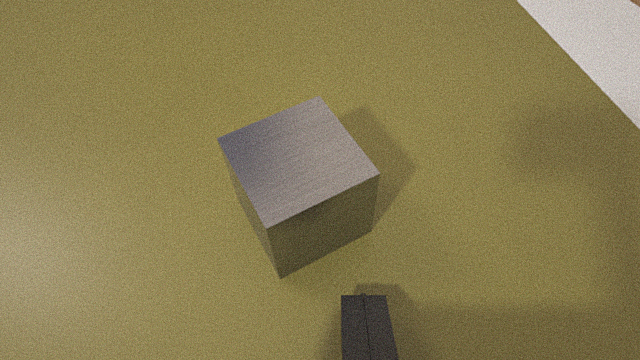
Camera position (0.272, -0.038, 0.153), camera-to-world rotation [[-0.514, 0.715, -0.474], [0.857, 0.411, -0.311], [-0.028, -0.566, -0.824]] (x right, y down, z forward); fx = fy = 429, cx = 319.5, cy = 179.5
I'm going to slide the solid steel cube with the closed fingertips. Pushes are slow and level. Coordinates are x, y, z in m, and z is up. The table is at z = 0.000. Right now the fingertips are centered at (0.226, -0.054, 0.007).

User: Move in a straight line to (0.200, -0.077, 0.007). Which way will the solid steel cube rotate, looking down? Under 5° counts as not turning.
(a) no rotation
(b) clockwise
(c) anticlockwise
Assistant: c
